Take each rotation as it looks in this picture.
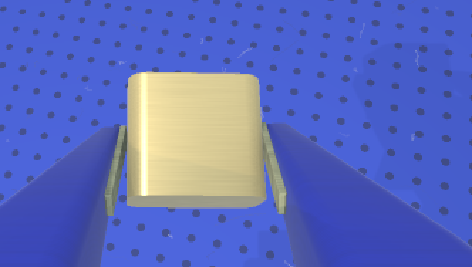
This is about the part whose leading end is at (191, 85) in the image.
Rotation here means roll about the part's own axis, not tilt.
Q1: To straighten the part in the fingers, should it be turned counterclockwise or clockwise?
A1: Counterclockwise
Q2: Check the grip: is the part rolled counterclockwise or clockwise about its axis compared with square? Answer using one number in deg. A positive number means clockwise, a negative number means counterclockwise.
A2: 7.8
